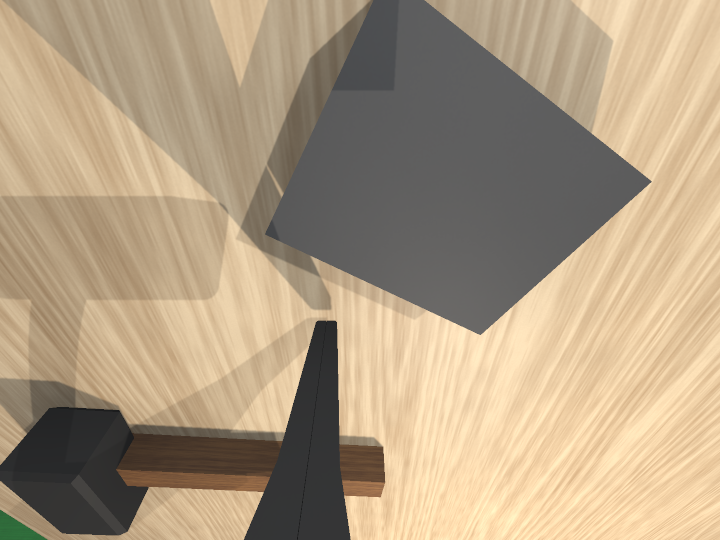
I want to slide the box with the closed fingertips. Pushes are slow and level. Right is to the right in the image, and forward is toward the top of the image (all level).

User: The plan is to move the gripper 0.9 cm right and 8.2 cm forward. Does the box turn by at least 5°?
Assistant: Yes.
